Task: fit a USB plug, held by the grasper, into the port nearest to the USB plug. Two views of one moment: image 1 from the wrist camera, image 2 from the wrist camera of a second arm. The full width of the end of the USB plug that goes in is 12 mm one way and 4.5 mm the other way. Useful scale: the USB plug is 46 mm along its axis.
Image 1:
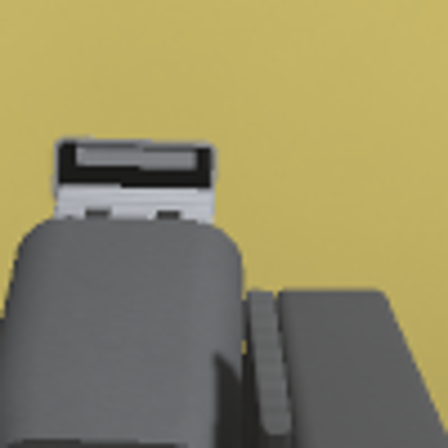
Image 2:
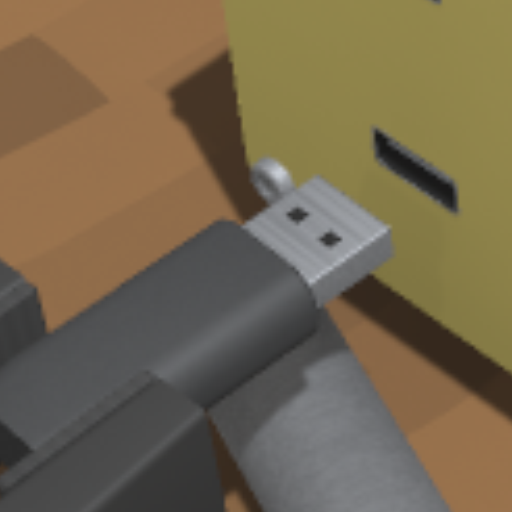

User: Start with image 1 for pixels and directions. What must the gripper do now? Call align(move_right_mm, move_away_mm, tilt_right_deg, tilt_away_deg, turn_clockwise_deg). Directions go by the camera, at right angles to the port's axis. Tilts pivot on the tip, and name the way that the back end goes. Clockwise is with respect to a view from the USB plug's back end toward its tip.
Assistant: align(-0.1, 0.0, 3, 0, 2)
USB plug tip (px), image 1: (136, 213)
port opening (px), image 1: (134, 172)
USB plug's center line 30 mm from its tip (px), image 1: (116, 386)
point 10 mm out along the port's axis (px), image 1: (134, 219)
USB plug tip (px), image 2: (356, 214)
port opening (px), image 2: (415, 170)
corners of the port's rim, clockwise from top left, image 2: (373, 127), (454, 181), (456, 213), (377, 159)
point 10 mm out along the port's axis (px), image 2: (348, 219)
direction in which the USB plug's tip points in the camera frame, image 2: [0.71, -0.52, 0.46]
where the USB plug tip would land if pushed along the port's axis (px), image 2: (415, 170)
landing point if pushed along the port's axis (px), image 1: (135, 172)
